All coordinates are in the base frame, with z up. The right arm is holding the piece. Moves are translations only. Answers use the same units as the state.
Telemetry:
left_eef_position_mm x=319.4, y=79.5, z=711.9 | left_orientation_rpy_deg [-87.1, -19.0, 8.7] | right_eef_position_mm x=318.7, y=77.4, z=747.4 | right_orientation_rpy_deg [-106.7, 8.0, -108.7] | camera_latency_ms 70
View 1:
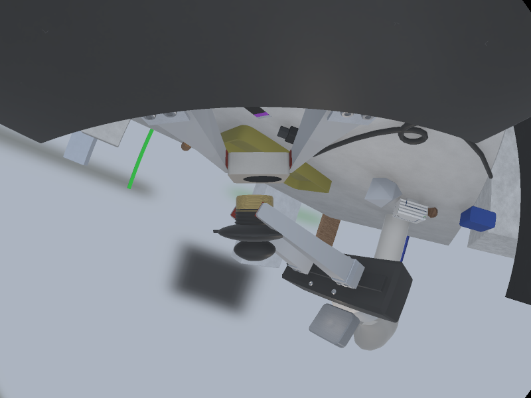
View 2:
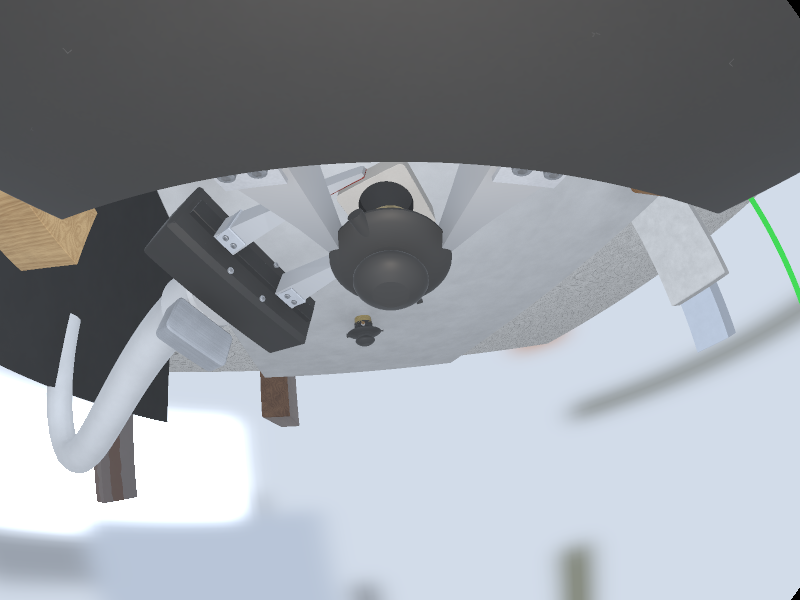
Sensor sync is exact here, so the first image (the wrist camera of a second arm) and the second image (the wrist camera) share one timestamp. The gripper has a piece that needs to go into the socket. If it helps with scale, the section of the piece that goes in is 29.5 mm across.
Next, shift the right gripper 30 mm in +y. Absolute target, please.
x=318.7, y=107.4, z=747.4
